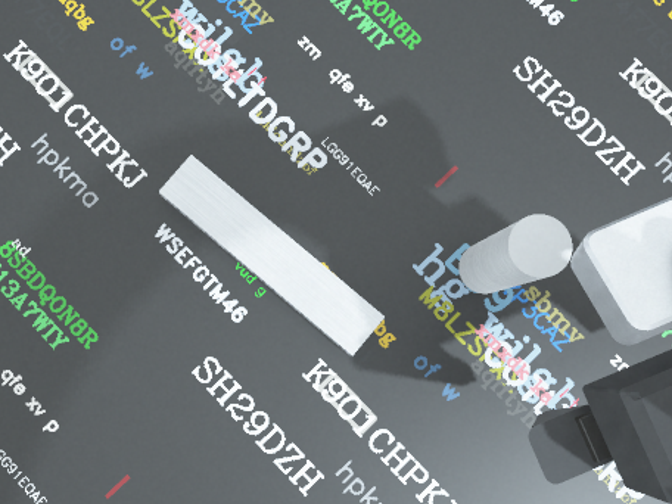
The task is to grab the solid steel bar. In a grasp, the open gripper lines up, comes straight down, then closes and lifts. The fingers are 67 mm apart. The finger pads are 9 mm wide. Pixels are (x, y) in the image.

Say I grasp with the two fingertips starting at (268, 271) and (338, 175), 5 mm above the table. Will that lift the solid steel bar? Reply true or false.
false
